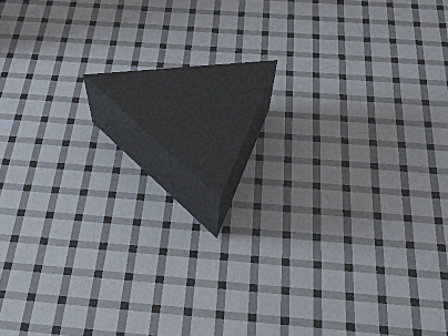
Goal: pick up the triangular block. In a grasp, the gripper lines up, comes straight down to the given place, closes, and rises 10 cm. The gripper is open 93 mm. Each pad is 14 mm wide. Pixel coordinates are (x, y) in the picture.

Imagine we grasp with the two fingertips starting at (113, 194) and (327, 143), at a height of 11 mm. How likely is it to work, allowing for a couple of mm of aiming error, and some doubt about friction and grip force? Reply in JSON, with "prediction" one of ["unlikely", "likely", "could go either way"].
{"prediction": "could go either way"}
